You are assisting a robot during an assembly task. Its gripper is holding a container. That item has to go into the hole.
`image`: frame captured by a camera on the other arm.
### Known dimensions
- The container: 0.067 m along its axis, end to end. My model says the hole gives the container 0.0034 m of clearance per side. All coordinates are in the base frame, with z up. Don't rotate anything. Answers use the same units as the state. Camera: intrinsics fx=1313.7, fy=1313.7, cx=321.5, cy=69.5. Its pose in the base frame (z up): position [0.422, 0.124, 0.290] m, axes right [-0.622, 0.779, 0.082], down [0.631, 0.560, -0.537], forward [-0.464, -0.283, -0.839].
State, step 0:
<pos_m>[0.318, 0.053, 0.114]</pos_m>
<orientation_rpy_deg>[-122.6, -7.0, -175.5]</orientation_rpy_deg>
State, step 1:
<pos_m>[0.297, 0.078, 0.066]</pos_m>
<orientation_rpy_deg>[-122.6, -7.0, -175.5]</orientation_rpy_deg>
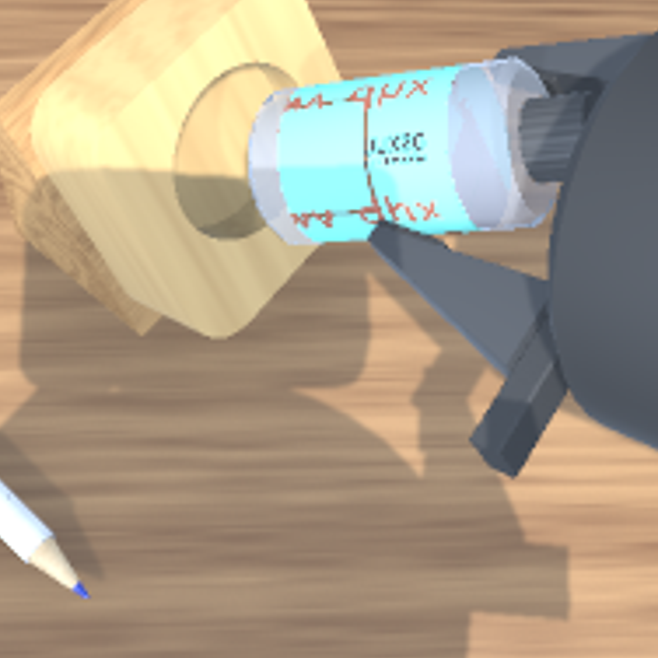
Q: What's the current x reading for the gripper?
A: 0.297 m
